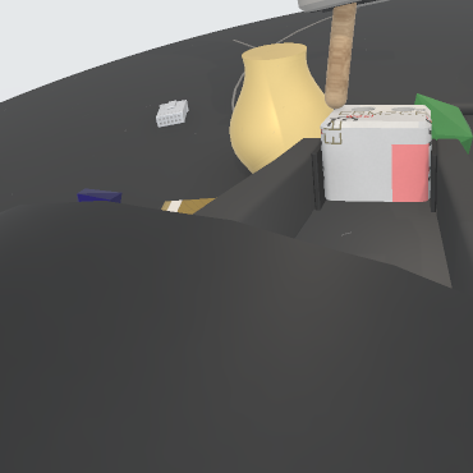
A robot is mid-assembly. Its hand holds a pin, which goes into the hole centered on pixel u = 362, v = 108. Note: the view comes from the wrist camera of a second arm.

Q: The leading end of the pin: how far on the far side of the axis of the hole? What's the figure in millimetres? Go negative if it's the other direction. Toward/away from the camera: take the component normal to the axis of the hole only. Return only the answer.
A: -1.8
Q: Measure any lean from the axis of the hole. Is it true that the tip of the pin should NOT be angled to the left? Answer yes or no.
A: yes
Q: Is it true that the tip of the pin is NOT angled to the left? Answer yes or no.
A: no
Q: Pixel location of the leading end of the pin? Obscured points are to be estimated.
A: (334, 108)
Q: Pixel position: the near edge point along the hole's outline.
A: (363, 111)
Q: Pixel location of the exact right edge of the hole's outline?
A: (374, 108)
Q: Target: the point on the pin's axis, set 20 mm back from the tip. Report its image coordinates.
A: (340, 44)
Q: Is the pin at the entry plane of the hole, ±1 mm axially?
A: yes
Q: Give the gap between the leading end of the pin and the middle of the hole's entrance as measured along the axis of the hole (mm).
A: 0.7
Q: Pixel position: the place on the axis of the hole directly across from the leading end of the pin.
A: (362, 106)
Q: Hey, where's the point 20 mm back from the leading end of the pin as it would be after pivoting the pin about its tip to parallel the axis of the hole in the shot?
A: (332, 44)
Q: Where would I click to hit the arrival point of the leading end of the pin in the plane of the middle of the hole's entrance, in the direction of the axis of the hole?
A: (334, 110)
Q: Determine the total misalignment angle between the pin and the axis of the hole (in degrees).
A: 9
